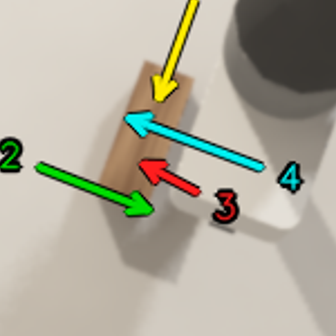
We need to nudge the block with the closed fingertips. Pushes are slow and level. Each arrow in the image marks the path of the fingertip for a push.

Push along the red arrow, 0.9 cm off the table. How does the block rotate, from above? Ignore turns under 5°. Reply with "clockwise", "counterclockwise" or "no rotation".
clockwise
